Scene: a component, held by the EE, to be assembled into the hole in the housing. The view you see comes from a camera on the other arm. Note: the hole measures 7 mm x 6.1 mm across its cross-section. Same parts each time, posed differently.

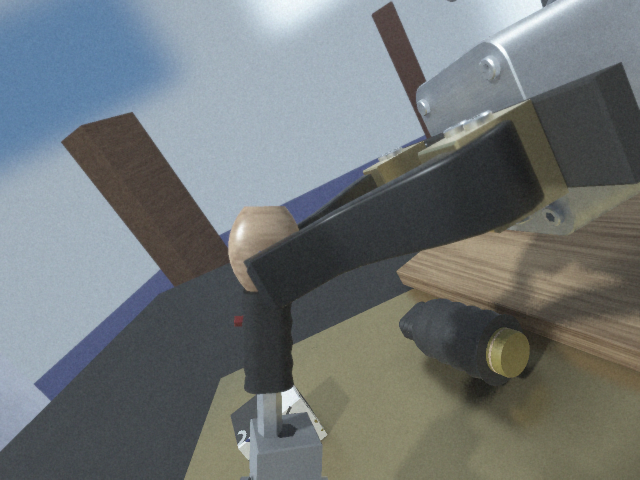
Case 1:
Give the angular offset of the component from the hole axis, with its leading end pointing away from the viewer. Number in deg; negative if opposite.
0

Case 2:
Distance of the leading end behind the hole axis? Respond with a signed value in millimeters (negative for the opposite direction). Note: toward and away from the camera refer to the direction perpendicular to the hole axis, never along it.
-0.9

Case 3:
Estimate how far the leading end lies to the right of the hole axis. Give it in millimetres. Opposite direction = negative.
-3.8

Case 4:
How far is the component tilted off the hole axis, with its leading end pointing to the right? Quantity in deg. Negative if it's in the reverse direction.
2

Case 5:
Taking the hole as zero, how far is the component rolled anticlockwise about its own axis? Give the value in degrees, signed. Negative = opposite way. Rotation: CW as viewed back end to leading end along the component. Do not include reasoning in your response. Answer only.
-8

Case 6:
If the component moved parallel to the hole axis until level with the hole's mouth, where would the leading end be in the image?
(270, 432)

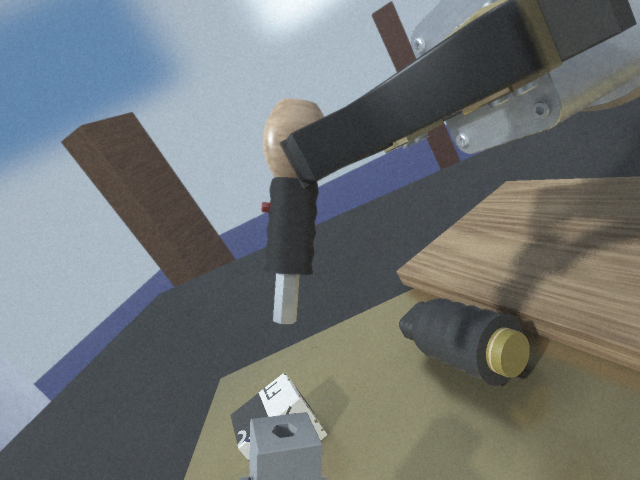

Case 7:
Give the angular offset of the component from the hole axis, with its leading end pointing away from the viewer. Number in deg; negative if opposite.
-4

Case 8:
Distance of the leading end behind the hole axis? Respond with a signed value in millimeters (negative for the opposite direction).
4.1

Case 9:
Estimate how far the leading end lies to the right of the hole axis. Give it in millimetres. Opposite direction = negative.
-0.7

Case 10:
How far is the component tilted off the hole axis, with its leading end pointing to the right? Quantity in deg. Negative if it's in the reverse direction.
-3

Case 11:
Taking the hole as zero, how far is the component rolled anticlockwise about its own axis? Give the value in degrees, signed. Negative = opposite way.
0

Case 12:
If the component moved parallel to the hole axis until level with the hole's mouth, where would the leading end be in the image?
(282, 421)

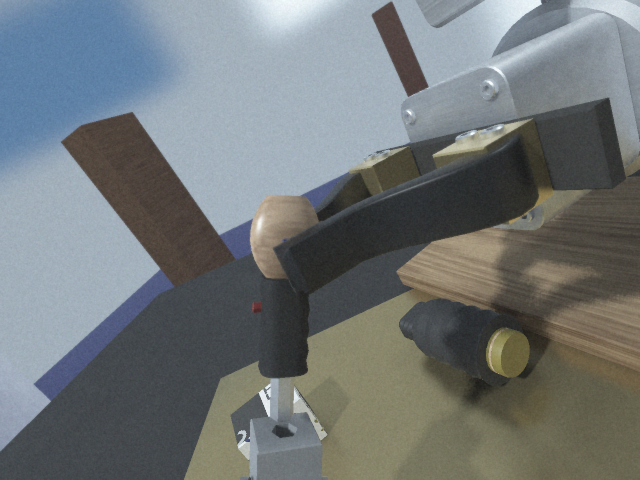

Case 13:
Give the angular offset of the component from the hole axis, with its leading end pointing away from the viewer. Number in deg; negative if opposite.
0

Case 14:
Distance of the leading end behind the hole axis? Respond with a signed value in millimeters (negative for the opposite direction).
1.5

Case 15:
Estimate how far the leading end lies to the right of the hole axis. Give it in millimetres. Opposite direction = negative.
-0.9

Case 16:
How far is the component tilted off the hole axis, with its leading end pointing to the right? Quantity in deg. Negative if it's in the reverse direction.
0

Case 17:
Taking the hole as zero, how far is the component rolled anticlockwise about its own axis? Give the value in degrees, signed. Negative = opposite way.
0

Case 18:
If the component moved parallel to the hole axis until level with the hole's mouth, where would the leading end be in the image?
(281, 427)

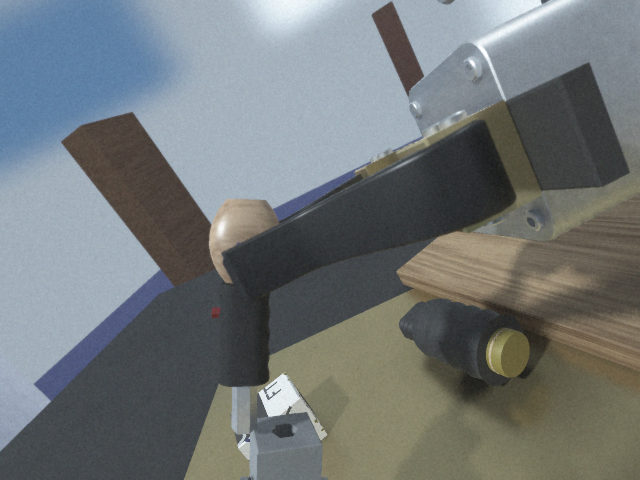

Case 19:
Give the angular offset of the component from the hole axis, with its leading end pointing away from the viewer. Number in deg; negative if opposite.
-3

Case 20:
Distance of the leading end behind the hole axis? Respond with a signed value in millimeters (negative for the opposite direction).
-1.3

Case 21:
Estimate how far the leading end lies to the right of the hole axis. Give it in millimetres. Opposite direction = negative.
-10.7

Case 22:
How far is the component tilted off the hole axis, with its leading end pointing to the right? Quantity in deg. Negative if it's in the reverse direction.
0

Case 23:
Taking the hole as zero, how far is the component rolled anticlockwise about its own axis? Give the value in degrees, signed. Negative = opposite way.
-10

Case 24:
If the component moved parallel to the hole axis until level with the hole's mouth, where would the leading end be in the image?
(244, 435)

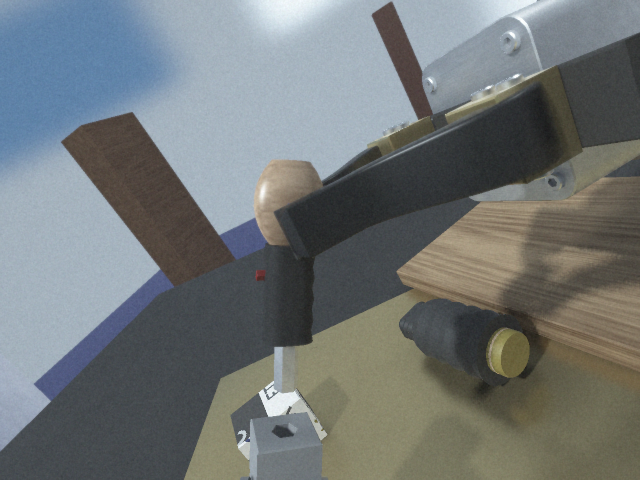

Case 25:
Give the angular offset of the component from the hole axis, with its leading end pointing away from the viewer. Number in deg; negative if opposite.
0

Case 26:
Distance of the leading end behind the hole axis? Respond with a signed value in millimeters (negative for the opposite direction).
0.0

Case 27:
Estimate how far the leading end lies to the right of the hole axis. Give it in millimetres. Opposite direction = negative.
0.0

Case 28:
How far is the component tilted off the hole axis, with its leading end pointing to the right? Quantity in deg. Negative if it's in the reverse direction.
0

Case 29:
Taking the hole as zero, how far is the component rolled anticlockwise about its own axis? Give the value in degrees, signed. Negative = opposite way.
0

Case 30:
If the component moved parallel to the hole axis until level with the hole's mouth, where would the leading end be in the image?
(284, 430)
